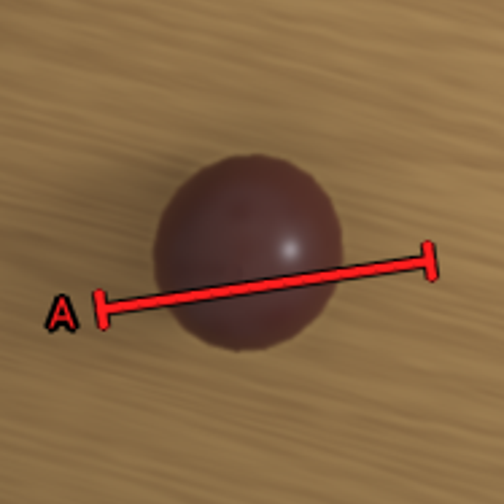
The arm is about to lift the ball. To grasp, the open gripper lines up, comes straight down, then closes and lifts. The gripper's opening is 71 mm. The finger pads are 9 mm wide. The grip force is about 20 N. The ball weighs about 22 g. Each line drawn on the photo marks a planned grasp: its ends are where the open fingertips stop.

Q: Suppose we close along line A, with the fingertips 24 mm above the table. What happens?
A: It's held firmly, and lifts cleanly.
